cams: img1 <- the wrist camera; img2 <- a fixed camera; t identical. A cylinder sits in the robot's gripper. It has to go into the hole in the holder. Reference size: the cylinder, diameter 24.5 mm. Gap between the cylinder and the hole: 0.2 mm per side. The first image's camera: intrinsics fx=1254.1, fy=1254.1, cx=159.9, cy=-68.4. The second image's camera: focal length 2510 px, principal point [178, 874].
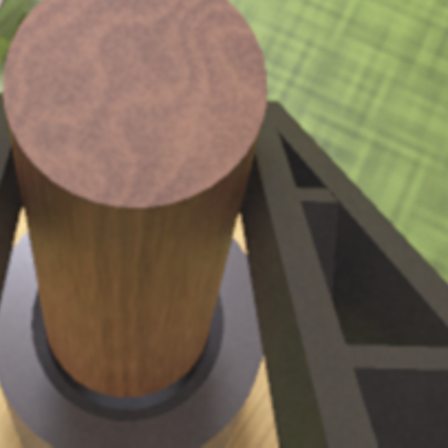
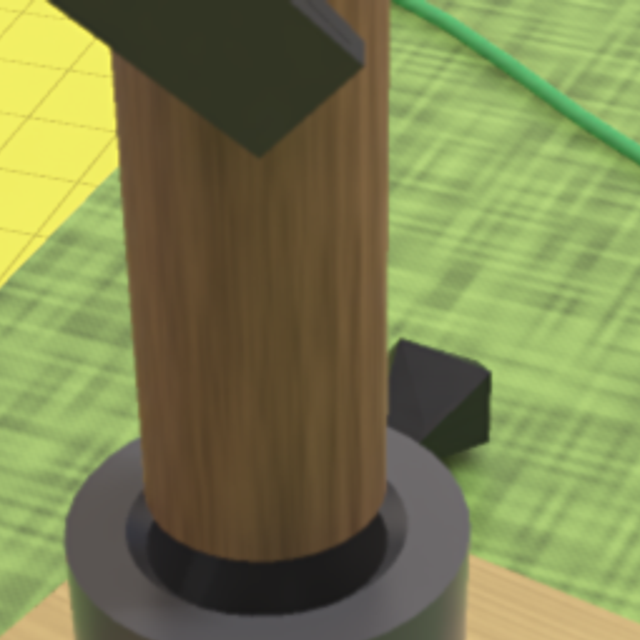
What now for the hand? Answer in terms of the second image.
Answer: It's lined up and straight, so guide it straight in.
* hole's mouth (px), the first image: [127, 319]
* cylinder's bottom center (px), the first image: [127, 310]
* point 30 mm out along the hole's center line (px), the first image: [130, 259]
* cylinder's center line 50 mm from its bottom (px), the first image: [131, 191]
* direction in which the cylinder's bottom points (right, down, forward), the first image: [-0.03, 0.52, 0.85]
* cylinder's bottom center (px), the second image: [265, 484]
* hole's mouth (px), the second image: [266, 525]
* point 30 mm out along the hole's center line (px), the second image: [258, 273]
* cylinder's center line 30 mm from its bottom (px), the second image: [256, 224]
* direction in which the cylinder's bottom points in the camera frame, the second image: [0.05, 0.69, 0.72]
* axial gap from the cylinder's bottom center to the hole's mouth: 5 mm
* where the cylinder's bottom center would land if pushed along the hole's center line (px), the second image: [266, 524]
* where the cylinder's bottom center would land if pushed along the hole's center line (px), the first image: [127, 319]
